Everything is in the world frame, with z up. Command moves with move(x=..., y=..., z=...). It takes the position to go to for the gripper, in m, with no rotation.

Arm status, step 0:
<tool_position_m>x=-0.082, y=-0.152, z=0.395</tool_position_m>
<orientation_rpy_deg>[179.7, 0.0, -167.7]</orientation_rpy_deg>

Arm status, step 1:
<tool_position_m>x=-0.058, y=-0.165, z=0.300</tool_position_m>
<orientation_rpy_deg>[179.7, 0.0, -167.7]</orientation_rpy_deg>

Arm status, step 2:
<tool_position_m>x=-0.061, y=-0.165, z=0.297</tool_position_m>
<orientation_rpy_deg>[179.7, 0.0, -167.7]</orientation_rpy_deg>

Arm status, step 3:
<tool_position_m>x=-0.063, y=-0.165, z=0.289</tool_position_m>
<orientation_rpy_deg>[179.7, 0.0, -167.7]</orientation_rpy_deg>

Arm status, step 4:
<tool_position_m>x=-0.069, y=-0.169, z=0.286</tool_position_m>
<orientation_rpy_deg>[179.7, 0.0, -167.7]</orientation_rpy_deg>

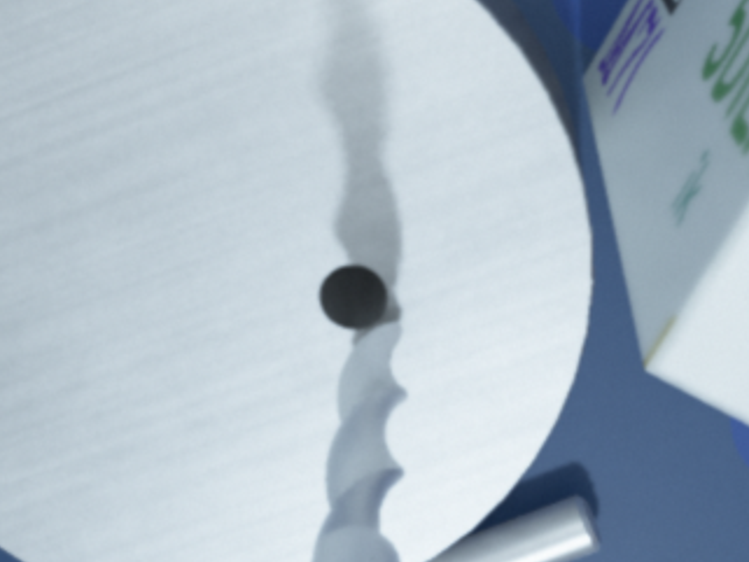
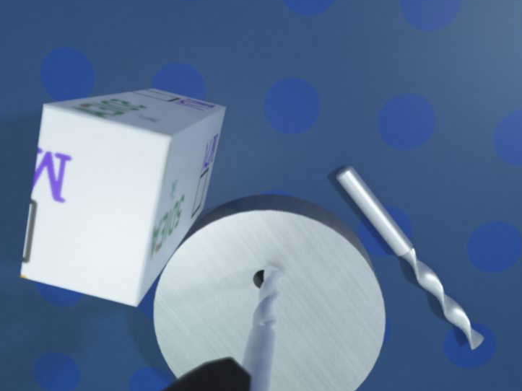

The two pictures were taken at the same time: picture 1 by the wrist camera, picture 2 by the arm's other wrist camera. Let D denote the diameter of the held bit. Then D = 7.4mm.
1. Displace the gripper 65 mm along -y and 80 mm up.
move(x=-0.069, y=-0.234, z=0.366)
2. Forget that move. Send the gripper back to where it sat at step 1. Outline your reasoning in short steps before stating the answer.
Now at x=-0.069, y=-0.169, z=0.286
Move by x=0.011, y=0.004, z=0.014
x: -0.069 + 0.011 = -0.058
y: -0.169 + 0.004 = -0.165
z: 0.286 + 0.014 = 0.300
Final answer: move(x=-0.058, y=-0.165, z=0.300)
